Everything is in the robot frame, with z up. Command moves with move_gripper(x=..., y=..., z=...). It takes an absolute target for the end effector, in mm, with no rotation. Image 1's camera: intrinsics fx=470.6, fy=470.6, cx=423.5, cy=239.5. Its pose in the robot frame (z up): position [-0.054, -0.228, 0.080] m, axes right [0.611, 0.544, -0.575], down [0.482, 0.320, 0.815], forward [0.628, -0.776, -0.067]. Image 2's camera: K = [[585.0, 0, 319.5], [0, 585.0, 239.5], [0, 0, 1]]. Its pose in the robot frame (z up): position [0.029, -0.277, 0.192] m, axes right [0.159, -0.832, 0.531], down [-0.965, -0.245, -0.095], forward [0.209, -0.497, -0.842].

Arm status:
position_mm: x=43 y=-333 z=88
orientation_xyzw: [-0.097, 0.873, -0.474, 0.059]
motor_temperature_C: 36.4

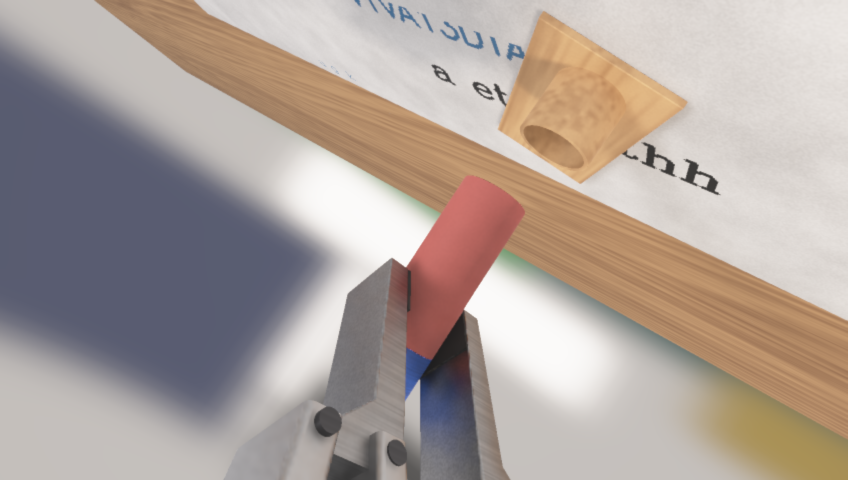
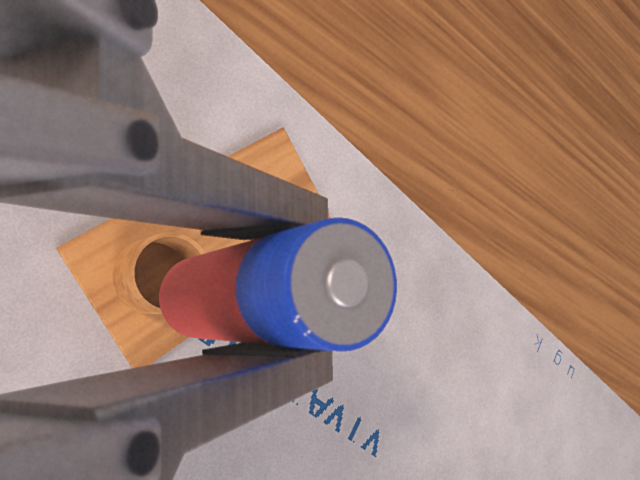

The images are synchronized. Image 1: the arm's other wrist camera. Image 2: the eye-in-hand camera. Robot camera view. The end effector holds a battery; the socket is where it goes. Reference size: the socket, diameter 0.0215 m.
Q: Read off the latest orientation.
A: [-0.097, 0.873, -0.474, 0.059]
